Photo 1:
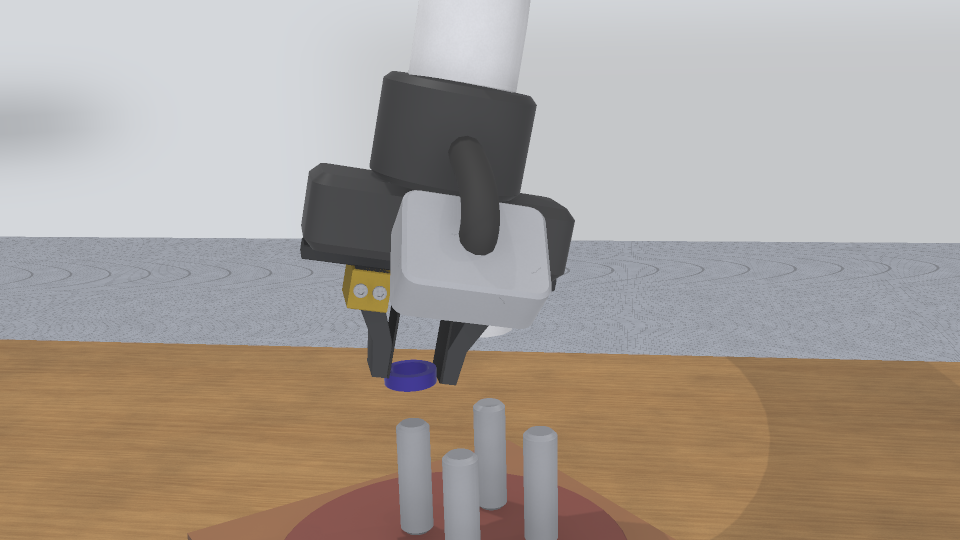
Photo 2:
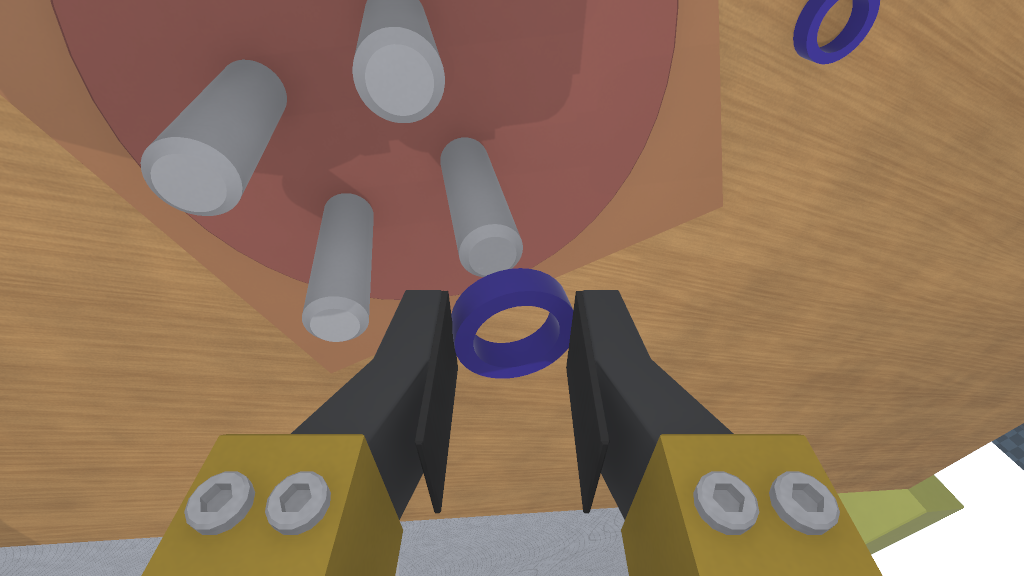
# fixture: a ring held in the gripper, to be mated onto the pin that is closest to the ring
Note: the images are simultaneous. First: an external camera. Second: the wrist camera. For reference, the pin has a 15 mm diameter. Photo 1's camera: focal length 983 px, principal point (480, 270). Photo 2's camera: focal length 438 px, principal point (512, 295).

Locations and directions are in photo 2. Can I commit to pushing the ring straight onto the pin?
Yes. It's lined up and straight, so push it straight on.
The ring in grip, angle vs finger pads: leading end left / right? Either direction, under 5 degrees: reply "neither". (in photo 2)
Left
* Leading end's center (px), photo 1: (410, 382)
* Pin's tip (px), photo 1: (412, 422)
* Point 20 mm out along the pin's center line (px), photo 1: (410, 380)
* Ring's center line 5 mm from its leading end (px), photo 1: (410, 371)
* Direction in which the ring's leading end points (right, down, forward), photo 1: [0.03, 0.97, 0.24]
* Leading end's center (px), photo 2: (509, 314)
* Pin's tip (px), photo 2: (492, 257)
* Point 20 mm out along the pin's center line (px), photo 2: (510, 317)
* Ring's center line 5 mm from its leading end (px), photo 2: (515, 332)
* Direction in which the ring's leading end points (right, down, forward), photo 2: [-0.21, -0.65, 0.73]
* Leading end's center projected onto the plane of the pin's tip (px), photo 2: (493, 257)
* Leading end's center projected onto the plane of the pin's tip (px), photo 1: (412, 422)
